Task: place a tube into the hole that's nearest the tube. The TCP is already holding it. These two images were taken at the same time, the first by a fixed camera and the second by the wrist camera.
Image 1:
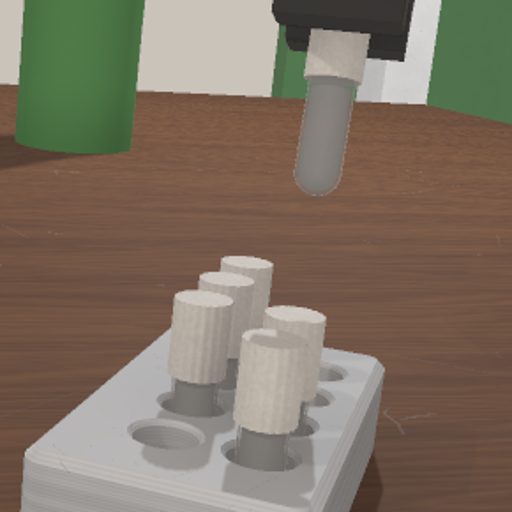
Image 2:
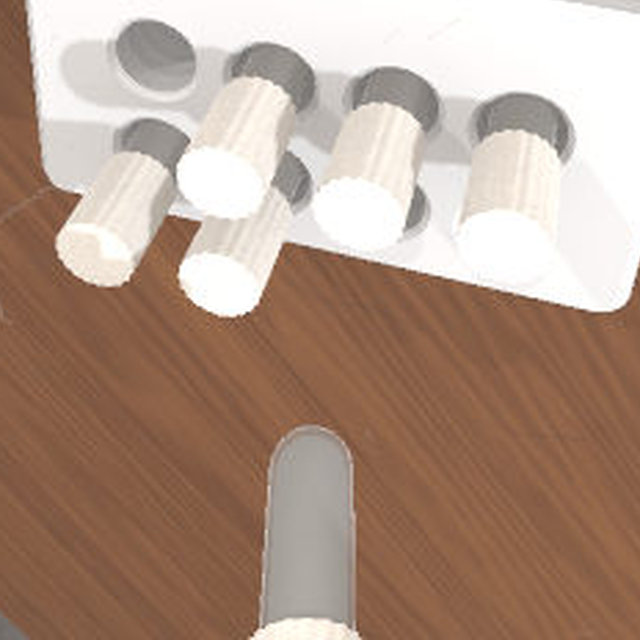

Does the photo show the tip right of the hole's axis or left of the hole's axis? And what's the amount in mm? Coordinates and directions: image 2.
0 mm

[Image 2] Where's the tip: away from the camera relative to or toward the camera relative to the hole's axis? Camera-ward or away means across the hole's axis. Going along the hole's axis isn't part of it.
Toward

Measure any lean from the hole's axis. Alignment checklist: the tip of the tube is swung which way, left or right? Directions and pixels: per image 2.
left

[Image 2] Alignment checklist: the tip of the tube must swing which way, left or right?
right

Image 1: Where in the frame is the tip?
[313, 195]

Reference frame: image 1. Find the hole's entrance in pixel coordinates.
[299, 394]

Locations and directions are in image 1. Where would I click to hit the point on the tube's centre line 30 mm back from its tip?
[339, 36]

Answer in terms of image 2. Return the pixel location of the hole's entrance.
[382, 205]

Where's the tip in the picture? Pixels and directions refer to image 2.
[312, 434]

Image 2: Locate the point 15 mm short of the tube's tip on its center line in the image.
[308, 576]

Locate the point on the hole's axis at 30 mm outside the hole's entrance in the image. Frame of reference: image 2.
[328, 380]

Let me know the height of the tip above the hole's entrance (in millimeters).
39 mm

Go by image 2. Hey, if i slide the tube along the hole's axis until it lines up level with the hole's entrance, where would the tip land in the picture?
[386, 194]

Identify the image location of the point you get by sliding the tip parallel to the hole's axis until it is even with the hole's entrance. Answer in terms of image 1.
[288, 391]
